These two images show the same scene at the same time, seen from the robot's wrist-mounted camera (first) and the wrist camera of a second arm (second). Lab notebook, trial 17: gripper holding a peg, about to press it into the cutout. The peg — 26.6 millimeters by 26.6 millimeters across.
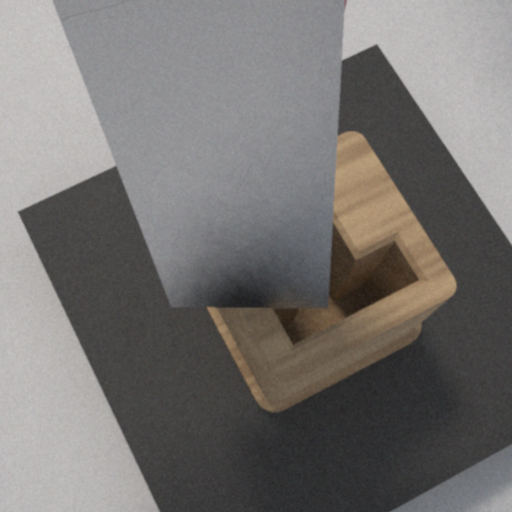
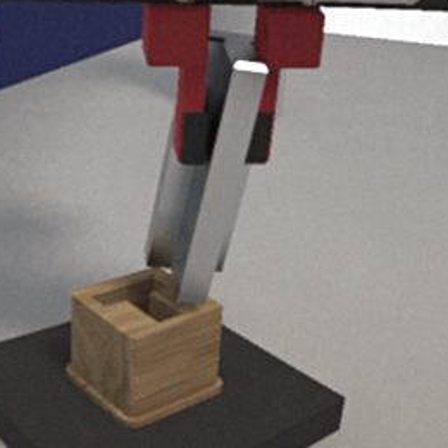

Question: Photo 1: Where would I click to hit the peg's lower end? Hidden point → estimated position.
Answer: [252, 244]

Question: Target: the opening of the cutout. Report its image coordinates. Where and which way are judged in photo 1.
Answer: [321, 249]

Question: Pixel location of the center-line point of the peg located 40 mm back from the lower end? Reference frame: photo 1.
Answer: [230, 82]

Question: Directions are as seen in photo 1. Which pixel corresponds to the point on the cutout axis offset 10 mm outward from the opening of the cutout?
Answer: [329, 229]

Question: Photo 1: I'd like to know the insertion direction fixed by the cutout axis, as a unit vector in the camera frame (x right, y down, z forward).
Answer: [0.01, 0.27, 0.96]

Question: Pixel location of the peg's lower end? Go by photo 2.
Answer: [185, 280]

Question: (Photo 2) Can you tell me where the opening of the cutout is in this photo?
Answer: [146, 300]

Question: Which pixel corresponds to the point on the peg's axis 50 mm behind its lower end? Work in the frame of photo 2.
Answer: [217, 152]

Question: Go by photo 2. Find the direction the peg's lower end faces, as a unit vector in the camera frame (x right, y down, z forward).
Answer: [-0.17, 0.91, 0.39]

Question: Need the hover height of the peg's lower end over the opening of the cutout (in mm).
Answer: 6 mm

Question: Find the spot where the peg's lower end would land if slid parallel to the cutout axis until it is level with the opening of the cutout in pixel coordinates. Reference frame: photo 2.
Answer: [184, 296]

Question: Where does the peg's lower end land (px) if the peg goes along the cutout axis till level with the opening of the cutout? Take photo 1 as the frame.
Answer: [251, 255]

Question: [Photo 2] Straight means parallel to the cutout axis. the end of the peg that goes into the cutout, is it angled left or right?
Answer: left

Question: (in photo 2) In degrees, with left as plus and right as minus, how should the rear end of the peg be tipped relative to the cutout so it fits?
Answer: +9°

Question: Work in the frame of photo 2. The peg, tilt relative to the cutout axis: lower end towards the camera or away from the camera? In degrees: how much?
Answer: Away, 10°

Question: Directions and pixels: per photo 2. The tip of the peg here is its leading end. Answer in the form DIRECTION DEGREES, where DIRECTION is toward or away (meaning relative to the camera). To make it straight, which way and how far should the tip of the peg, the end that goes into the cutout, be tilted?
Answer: toward 10

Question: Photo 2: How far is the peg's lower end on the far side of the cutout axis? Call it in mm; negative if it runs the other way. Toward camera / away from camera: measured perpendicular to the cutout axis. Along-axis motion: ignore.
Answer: +4

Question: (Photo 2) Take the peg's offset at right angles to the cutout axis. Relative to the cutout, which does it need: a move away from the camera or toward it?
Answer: toward

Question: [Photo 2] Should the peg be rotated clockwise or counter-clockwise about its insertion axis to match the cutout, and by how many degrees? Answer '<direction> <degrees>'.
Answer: counter-clockwise 30

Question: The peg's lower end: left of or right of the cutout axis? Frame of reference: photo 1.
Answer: Left

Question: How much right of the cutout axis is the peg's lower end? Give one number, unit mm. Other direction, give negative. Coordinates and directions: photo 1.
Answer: -12

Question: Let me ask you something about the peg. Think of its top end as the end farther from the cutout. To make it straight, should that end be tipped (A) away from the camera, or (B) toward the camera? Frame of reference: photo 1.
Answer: B
